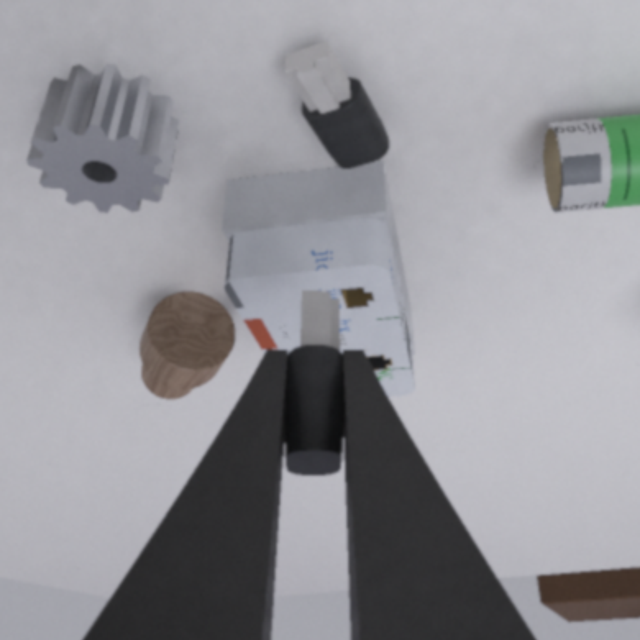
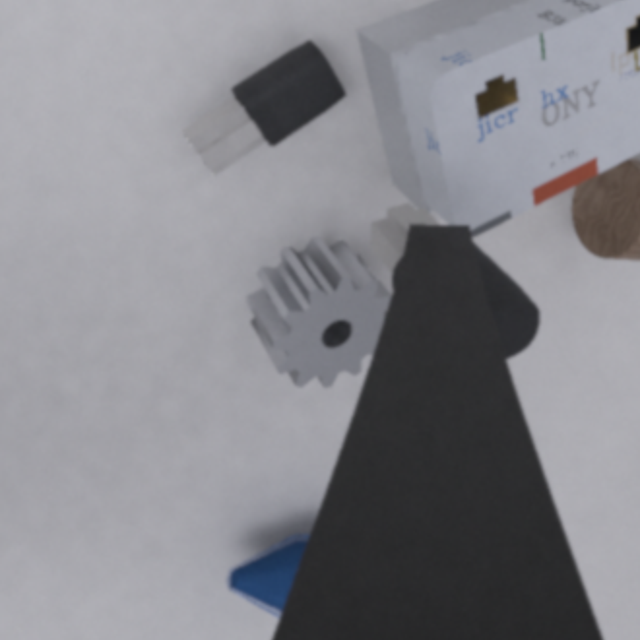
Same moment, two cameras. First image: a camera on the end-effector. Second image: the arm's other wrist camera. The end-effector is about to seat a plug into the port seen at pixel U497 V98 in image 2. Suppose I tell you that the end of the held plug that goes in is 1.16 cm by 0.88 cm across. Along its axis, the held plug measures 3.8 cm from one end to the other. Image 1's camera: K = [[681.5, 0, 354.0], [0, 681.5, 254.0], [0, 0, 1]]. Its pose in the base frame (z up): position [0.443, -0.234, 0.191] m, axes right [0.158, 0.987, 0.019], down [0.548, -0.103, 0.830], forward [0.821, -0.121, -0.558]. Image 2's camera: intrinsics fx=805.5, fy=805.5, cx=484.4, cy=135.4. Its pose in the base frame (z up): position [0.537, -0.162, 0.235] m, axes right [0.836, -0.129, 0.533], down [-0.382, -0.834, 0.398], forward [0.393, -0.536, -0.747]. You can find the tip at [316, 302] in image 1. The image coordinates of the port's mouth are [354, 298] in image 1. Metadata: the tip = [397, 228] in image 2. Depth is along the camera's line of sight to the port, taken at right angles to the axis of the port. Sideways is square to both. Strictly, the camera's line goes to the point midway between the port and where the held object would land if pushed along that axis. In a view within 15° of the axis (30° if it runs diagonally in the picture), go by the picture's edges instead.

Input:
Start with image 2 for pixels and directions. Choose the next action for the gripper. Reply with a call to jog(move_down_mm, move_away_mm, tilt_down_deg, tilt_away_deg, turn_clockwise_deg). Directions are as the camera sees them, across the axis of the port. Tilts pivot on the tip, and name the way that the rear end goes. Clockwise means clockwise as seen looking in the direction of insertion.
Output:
jog(-36.3, 19.1, 0, 0, -12)
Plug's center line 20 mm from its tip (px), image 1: [314, 382]
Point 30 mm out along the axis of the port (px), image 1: [356, 390]
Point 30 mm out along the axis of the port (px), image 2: [572, 148]
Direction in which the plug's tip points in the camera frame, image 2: [-0.53, -0.40, 0.75]
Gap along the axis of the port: 24.4 mm
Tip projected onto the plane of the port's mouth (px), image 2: [348, 176]
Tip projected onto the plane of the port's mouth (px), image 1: [317, 220]
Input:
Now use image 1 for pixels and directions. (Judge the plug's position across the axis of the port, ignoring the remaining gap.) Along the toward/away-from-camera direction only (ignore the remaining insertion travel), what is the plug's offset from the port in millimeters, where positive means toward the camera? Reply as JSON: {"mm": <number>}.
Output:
{"mm": 39.7}
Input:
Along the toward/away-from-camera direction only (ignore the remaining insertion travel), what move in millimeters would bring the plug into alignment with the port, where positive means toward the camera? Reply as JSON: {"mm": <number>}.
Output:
{"mm": -39.7}
